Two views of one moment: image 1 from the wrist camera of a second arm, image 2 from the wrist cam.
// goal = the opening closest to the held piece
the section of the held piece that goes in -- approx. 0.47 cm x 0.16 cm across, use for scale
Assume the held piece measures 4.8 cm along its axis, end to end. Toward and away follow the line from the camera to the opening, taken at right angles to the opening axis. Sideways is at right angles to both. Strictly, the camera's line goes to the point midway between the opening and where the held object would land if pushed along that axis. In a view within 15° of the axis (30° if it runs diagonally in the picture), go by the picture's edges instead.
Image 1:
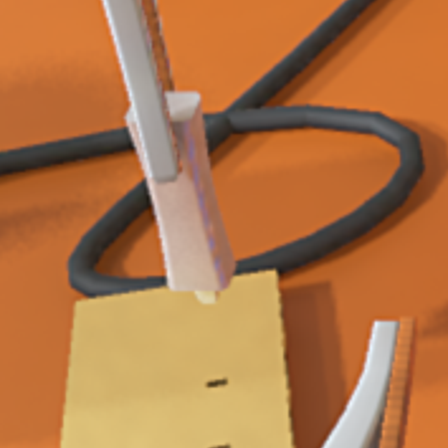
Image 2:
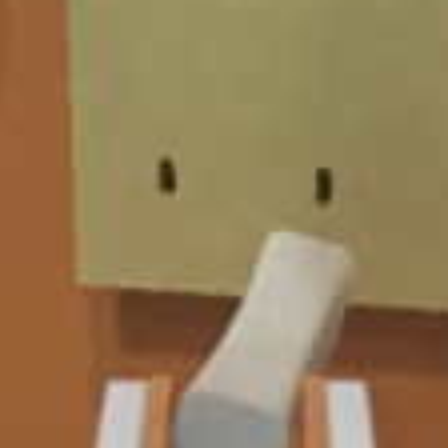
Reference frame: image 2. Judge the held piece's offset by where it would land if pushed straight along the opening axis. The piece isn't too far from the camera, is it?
Yes, it is.
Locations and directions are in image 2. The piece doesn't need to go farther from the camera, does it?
No, it doesn't.
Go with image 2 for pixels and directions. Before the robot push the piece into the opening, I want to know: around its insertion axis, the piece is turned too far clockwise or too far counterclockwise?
Too far clockwise
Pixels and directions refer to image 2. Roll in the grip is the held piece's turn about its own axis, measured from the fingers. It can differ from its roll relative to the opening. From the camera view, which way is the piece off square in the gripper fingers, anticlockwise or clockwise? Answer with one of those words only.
clockwise
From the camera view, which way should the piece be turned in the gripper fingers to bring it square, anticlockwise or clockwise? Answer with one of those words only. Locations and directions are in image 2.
anticlockwise
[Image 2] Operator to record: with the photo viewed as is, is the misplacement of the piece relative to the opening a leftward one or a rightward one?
Rightward
